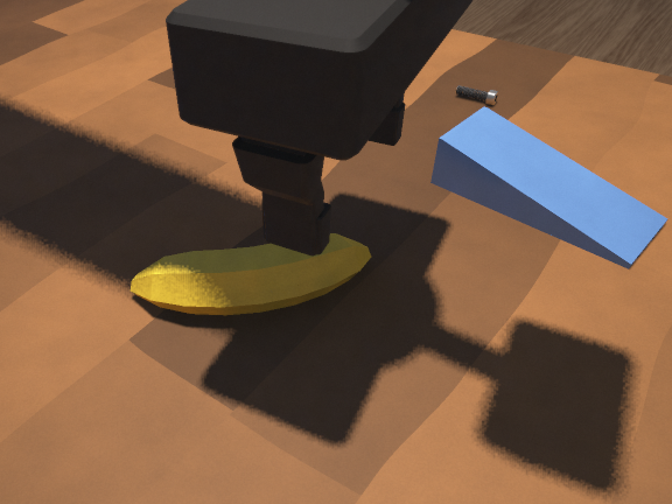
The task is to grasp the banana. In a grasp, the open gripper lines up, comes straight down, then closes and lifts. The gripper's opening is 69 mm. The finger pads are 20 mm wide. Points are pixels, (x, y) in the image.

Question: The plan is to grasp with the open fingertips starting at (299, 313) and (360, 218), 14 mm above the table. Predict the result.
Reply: It slips out of the fingers as they lift.
